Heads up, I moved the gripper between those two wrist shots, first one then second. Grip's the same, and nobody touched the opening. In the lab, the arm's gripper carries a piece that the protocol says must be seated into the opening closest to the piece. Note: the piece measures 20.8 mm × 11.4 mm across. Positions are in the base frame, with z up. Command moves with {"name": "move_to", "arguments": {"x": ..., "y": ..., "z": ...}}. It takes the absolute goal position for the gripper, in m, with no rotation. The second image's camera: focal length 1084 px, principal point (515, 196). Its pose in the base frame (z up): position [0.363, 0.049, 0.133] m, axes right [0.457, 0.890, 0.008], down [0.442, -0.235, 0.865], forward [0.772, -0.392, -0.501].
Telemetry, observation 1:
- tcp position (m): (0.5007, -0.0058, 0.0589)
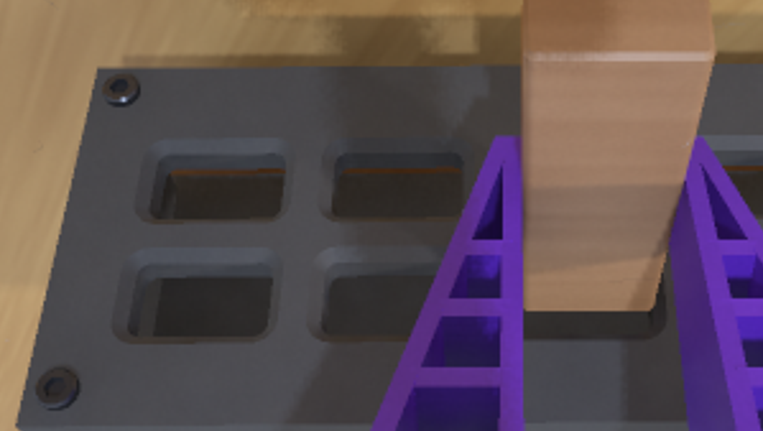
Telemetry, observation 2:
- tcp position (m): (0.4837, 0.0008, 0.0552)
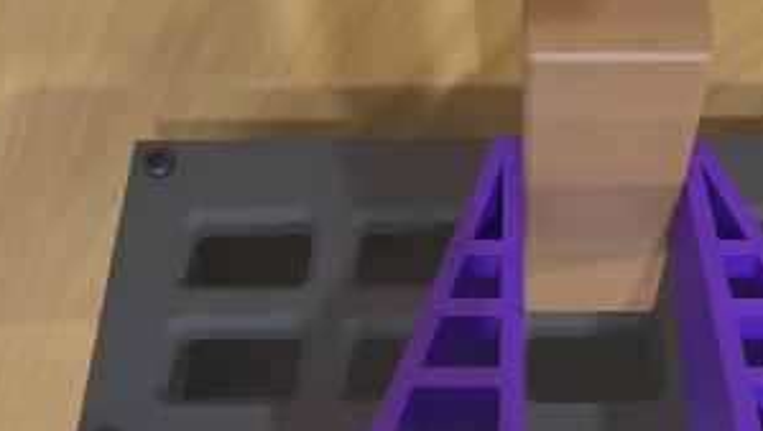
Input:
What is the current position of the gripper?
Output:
(0.4837, 0.0008, 0.0552)

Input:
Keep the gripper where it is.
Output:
{"name": "move_to", "arguments": {"x": 0.4837, "y": 0.0008, "z": 0.0552}}

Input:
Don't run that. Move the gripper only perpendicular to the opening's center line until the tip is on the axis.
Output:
{"name": "move_to", "arguments": {"x": 0.4843, "y": 0.0020, "z": 0.0603}}
